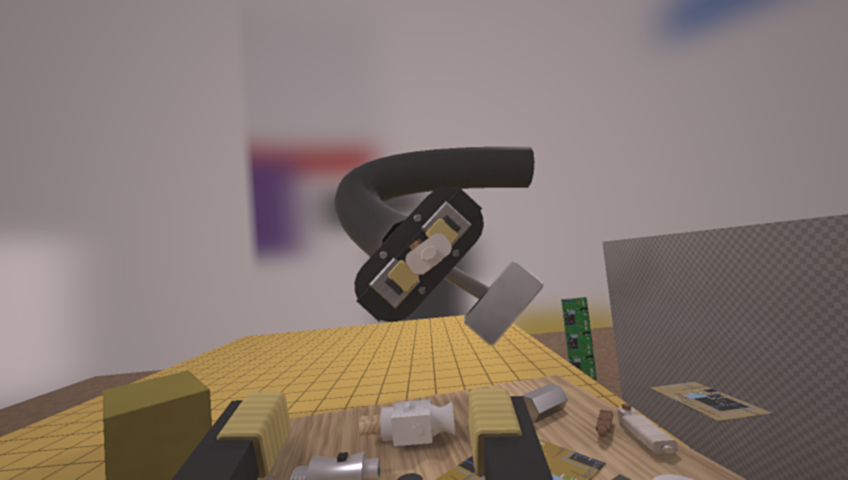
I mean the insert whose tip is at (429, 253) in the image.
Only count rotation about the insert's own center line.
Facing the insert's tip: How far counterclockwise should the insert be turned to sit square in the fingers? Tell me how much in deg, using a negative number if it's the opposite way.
10.9

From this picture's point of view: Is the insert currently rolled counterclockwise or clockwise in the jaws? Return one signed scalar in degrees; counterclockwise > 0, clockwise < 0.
-10.9

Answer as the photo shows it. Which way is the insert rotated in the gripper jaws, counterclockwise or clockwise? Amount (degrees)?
10.9 degrees clockwise

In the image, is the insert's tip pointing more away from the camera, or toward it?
Toward

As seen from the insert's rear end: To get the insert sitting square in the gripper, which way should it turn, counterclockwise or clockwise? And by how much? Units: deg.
10.9 degrees clockwise
